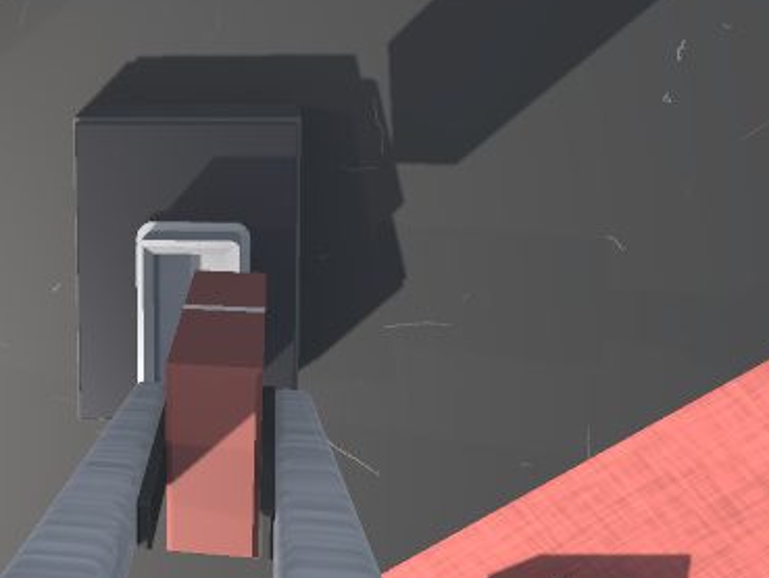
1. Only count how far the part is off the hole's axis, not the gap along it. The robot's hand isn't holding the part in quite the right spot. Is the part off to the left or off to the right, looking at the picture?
It's off to the right.
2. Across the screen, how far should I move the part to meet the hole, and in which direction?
9 mm to the left
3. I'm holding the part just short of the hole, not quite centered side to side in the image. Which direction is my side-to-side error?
Rightward.
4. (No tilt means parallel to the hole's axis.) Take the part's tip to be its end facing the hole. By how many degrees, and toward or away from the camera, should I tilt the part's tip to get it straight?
6 degrees, away from the camera.
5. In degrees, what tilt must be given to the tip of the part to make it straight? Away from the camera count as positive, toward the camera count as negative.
+6°
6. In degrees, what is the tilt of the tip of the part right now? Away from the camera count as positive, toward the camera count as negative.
-6°
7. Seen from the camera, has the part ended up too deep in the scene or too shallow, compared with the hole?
Too shallow
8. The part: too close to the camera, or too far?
Too close
